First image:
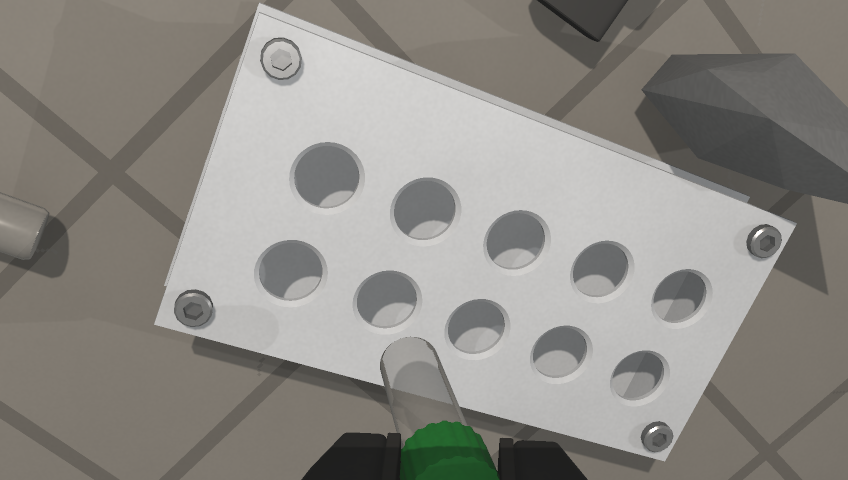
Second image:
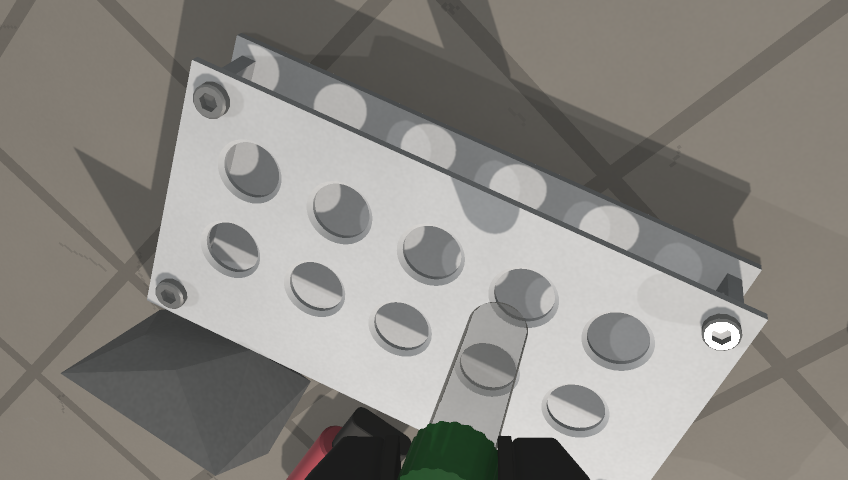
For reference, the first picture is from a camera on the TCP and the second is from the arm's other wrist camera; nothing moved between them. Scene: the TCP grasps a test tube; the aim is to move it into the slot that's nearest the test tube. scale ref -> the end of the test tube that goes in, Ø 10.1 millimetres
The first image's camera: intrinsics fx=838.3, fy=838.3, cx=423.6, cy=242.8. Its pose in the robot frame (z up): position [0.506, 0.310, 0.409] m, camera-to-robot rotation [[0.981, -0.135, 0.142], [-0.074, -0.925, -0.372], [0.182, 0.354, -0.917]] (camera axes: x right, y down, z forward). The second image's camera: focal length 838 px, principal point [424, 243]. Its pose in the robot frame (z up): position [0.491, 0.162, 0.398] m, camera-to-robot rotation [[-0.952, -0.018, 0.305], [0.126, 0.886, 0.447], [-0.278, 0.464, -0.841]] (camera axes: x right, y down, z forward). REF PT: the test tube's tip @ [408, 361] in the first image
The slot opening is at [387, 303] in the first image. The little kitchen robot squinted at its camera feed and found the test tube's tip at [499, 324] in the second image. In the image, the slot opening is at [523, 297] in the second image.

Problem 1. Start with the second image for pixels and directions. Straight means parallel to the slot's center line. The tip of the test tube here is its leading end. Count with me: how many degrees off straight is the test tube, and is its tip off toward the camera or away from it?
2 degrees, toward the camera.
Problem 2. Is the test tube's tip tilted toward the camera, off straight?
Yes.
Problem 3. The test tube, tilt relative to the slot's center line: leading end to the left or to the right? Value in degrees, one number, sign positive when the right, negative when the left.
-1
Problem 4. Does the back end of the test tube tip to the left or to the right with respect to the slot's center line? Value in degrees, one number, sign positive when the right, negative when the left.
1
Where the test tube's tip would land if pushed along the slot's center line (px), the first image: [395, 321]
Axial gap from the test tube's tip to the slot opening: 15.3 mm
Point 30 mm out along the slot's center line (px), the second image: [488, 399]
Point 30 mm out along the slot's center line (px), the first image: [415, 385]
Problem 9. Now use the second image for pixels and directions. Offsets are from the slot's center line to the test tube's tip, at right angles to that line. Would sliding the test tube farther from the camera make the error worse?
No
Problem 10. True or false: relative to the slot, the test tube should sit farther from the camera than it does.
True
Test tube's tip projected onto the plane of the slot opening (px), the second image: [516, 278]
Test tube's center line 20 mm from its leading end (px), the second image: [473, 403]
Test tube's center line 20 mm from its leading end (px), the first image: [428, 421]
